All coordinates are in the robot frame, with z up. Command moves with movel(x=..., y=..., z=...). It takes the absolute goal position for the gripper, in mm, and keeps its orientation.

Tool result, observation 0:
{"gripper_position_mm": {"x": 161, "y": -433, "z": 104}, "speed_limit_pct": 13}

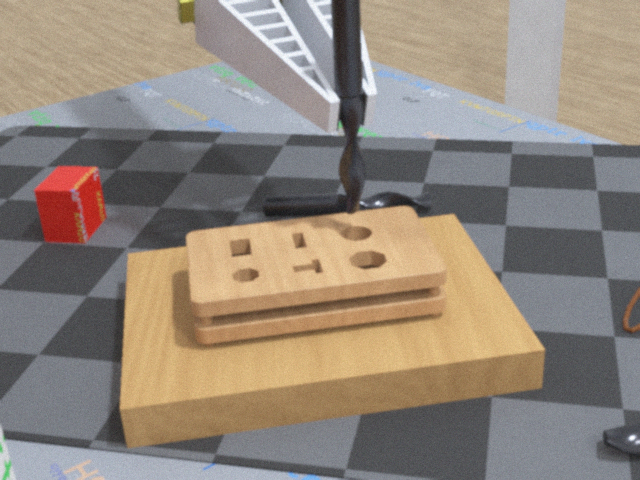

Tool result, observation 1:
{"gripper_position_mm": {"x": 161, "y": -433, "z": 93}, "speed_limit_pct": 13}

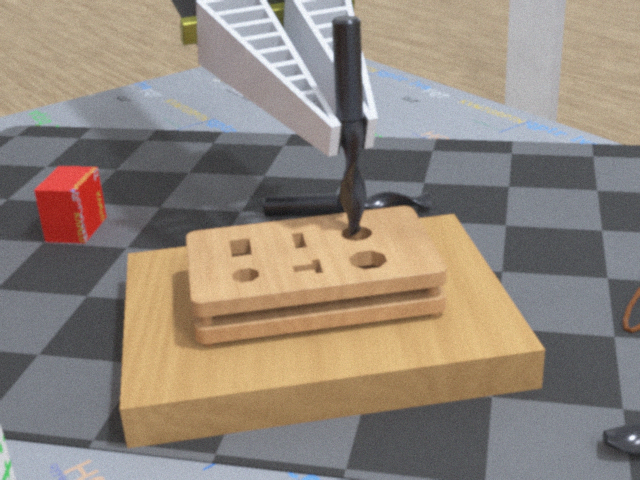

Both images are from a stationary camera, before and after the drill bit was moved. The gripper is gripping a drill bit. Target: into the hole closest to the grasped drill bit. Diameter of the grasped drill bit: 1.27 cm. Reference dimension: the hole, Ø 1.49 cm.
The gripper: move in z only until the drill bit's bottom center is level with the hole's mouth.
movel(x=161, y=-433, z=93)

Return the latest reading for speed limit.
13%
